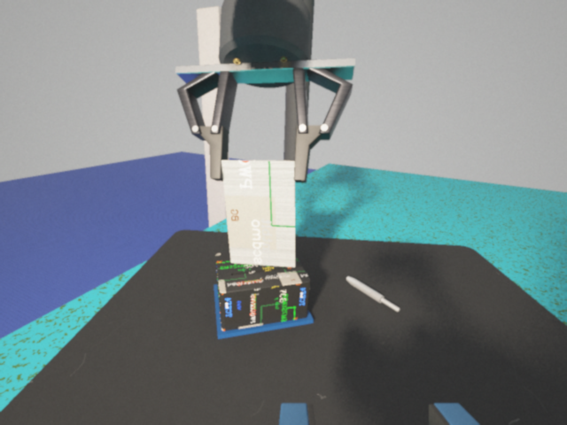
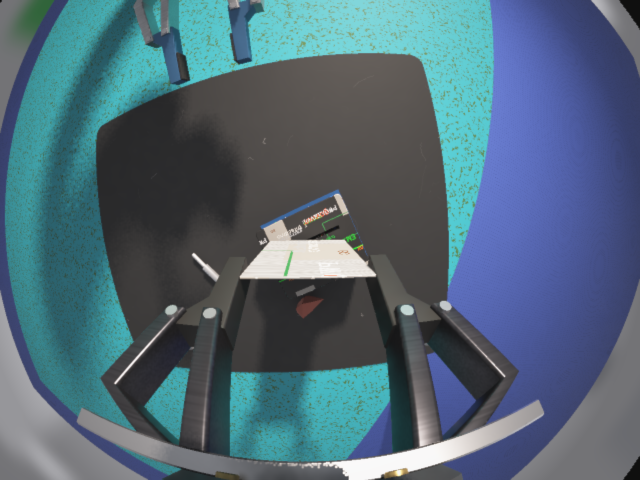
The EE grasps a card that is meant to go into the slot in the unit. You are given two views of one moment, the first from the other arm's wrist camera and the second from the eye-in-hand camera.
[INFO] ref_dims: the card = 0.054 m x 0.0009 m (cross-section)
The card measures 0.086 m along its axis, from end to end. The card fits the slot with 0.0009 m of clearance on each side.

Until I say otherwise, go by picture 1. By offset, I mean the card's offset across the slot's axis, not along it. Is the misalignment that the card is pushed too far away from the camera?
No

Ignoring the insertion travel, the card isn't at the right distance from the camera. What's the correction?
Move it farther from the camera.

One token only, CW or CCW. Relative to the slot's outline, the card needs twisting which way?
CCW

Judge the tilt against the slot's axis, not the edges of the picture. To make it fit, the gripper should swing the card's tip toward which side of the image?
Left

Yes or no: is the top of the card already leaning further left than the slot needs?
yes

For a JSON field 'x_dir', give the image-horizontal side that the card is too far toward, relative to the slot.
left

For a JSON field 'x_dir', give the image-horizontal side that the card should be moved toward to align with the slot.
right
